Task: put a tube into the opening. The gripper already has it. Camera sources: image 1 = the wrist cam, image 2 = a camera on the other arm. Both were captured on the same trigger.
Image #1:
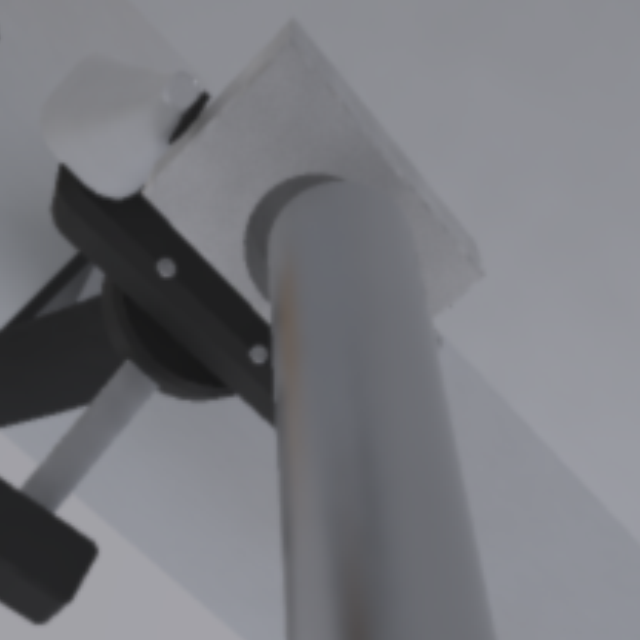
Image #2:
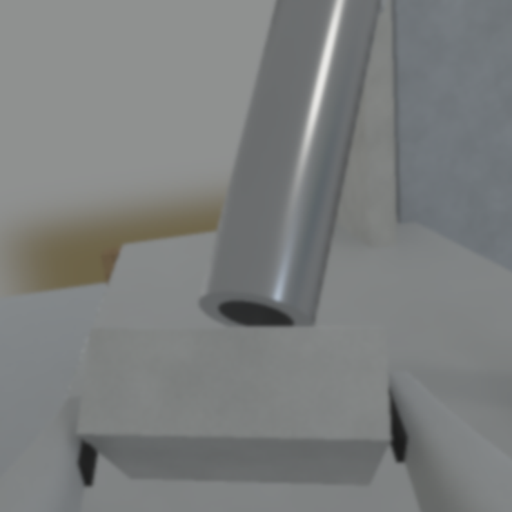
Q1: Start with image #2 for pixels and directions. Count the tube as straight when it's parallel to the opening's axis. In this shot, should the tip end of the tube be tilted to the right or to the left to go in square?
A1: It should be tilted to the right.

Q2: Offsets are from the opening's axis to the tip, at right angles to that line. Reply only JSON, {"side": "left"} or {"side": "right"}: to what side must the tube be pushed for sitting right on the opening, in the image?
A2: {"side": "left"}

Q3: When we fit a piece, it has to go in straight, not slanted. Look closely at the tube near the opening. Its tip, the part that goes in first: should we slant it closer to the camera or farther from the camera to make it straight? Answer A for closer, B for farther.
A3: A

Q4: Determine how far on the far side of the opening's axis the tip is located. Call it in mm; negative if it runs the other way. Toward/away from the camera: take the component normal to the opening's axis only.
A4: +7

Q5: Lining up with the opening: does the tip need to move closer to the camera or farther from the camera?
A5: closer
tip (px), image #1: [342, 253]
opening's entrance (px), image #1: [317, 251]
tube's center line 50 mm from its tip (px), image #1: [360, 401]
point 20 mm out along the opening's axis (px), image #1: [317, 283]
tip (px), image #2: [255, 316]
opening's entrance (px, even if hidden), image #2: [251, 359]
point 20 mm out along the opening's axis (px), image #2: [254, 286]
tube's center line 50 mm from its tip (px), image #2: [293, 151]
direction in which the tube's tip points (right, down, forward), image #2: [-0.23, 0.94, -0.25]
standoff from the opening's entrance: 15 mm
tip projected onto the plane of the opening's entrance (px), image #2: [253, 370]
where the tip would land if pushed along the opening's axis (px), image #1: [341, 230]
